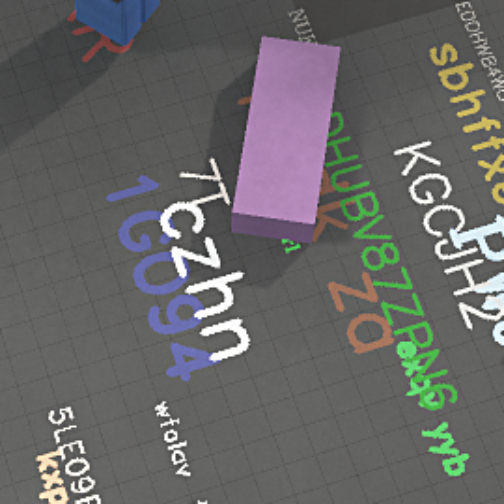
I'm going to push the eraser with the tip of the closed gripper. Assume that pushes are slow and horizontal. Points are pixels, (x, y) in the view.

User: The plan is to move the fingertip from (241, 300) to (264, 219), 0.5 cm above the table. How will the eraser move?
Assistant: It slides along with almost no turn.

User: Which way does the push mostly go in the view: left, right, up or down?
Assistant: up
